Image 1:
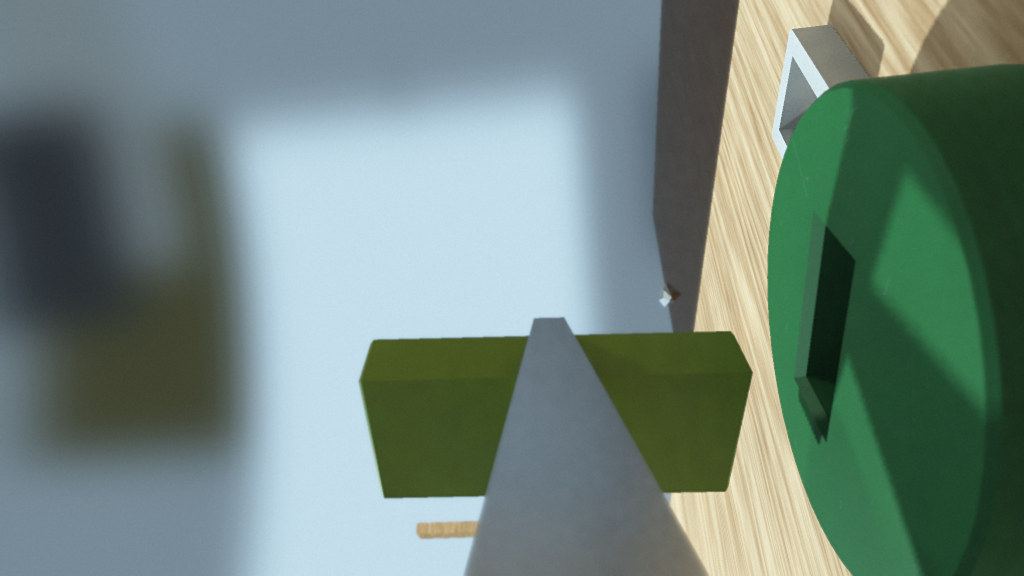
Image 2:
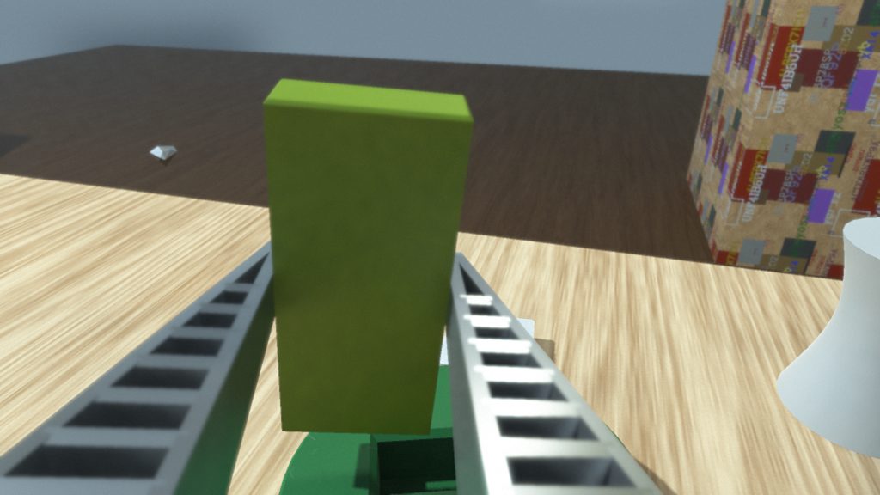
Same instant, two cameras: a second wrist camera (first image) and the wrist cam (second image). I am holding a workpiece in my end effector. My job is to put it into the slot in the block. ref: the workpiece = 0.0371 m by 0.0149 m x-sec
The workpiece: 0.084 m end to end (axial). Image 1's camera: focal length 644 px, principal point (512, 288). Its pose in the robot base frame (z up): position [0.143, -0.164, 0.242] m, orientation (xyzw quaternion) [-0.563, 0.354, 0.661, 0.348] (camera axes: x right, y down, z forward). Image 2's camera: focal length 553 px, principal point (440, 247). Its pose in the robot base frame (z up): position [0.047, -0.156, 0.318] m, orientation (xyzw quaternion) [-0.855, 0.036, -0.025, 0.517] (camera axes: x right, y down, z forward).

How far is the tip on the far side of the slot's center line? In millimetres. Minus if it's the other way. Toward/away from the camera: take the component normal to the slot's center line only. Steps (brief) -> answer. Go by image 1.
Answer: Image 1: tip at (731, 413), slot at (820, 328)
Image 2: tip at (358, 412), slot at (449, 457)
Let g be the gap along the axis, d the offset away from image 1's camera, and s the offset downward in image 1
s ≈ 17.6 mm
In image 1 it looks 20.9 mm out along the axis: 0.95 g + 0.32 d - 0.02 s = 20.9
In image 2 it looks -24.3 mm across the axis (right is positive): -0.72 d - 0.7 s = -24.3
Solving: g = 16.8 mm, d = 16.6 mm
Answer: 16.6
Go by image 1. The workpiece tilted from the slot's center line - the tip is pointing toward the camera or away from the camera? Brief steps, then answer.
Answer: Tip at (731, 413)
50 mm back along its center line: (519, 417)
If it were straight, that would be at (521, 423)
The difference has a component of 2.8 px toward the camera
At about 0.52 px/mm, that's 2.8 / 0.52 = 5.4 mm
Its tail end leans asin(5.4 / 50) = 6° that way, so its tip points away from the camera
Answer: Away
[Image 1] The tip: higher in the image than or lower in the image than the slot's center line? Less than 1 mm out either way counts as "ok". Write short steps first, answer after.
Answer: Tip at (731, 413), slot at (820, 328)
Gap along the axis ≈ 16.8 mm
Pushed straight in, it lands at (805, 409)
Its miss has a component of 80.1 px down in the image
Scale that way ≈ 4.55 px/mm
Offset = 80.1 / 4.55 = 17.6 mm
Answer: Lower
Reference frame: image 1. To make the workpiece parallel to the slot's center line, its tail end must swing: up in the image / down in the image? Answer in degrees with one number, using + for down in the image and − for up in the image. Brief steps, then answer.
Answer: Tip at (731, 413)
50 mm back along its center line: (519, 417)
If it were straight, that would be at (521, 423)
The difference has a component of 7.5 px up in the image
At about 4.22 px/mm, that's 7.5 / 4.22 = 1.8 mm
Its tail end leans asin(1.8 / 50) = 2° that way, so its tip points down in the image
Answer: 2
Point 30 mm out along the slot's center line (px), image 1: (675, 337)
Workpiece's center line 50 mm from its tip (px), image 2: (365, 252)
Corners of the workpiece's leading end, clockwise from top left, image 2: (294, 391), (424, 396), (426, 434), (285, 431)
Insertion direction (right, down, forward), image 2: [-0.01, 0.89, 0.46]
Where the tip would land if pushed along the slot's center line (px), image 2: (362, 457)
